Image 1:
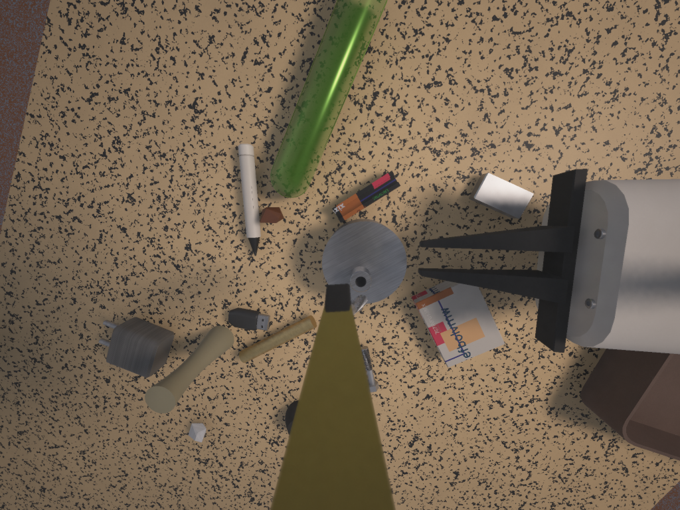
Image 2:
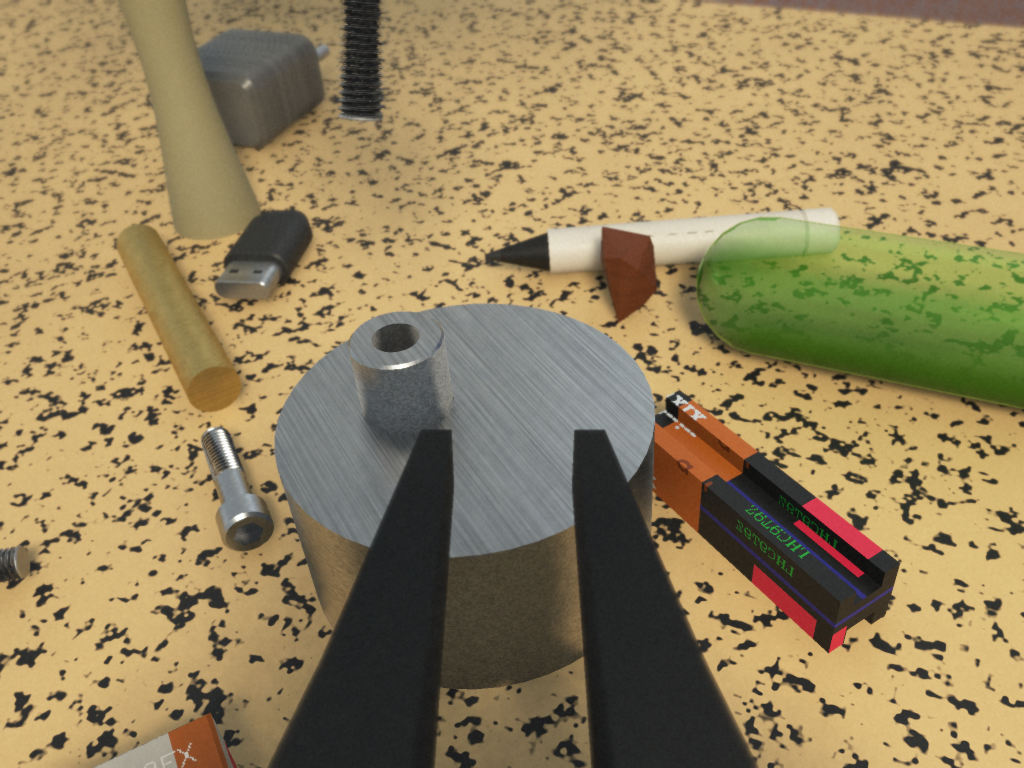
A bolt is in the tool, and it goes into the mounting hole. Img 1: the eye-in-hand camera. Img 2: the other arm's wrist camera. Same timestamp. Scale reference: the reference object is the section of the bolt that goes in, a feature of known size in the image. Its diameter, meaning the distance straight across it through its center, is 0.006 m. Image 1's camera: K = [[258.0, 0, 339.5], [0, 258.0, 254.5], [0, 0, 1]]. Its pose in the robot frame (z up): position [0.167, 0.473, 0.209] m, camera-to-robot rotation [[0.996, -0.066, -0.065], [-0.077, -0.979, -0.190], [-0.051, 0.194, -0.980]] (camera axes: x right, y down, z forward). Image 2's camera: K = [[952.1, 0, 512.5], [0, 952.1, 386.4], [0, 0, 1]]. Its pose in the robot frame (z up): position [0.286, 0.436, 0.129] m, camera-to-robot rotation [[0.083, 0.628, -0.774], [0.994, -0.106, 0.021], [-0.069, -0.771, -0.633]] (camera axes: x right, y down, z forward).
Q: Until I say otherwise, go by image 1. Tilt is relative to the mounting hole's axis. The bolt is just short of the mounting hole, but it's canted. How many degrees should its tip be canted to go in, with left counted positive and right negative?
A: +17°
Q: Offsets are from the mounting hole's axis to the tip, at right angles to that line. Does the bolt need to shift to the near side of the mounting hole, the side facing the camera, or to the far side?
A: far
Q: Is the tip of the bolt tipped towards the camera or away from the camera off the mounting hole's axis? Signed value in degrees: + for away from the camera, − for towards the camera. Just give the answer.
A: 10
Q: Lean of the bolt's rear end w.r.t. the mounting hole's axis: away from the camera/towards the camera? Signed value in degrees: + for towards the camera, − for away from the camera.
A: 10
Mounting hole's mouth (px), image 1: [360, 281]
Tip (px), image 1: [362, 300]
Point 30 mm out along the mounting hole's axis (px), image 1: [362, 298]
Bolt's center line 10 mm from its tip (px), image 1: [356, 304]
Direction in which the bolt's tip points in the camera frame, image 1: [0.35, -0.05, 0.93]
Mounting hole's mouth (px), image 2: [395, 337]
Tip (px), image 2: [360, 118]
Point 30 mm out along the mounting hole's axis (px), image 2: [362, 154]
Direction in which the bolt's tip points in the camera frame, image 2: [-0.07, 0.93, 0.36]
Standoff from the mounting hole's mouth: 35 mm
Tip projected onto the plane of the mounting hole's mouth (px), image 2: [399, 336]
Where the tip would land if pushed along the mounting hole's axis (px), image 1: [360, 280]
